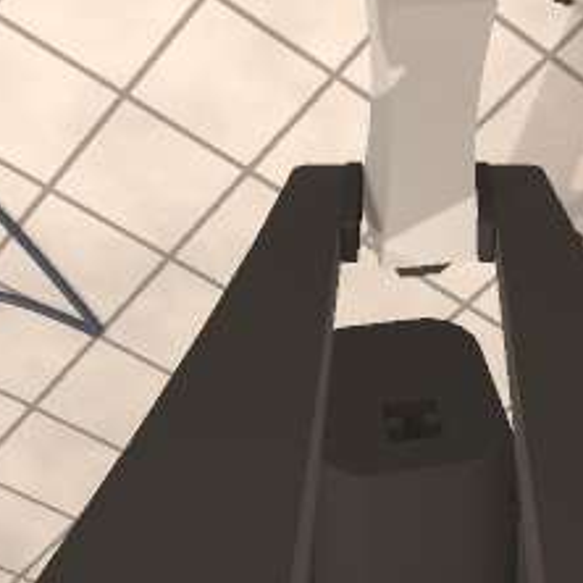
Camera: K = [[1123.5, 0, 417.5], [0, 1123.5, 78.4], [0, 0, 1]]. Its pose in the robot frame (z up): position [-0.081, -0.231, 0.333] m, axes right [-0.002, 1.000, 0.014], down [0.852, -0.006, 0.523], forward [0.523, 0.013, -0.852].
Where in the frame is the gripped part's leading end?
(416, 264)

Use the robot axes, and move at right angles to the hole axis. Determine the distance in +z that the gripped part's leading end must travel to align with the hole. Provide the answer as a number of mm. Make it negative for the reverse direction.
-2.2

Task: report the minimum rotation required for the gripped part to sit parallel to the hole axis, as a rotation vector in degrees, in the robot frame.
[0, -2, 2]

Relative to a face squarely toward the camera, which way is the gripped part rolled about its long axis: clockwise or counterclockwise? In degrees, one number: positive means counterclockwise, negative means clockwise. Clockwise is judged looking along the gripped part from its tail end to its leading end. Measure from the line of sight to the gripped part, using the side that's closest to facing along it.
13

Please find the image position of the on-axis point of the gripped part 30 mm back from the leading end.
(424, 32)

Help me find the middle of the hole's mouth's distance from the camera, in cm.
15.3 cm

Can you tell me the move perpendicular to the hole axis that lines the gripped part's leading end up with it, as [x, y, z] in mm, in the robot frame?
[0.3, -0.4, -2.2]

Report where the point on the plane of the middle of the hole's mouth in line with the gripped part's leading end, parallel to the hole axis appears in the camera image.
(416, 431)

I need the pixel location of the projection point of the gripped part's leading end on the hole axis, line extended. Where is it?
(412, 254)

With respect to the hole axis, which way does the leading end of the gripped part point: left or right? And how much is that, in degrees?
Left, 2°

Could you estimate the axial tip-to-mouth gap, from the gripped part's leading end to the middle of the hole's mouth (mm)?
25.3 mm

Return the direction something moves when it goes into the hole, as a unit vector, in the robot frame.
[0.99, 0.00, 0.13]

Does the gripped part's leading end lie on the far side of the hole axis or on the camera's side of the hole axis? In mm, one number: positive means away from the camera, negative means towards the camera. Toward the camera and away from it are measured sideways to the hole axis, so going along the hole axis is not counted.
-2.2

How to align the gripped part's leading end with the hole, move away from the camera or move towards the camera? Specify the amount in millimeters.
Away, 2.2 mm

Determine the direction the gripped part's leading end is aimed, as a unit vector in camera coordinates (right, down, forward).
[-0.03, 0.90, 0.43]

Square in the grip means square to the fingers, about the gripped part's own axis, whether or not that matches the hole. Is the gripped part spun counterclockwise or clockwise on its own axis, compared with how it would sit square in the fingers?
Counterclockwise

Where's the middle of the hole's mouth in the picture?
(413, 419)

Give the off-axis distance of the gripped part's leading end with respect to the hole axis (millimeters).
2.2 mm
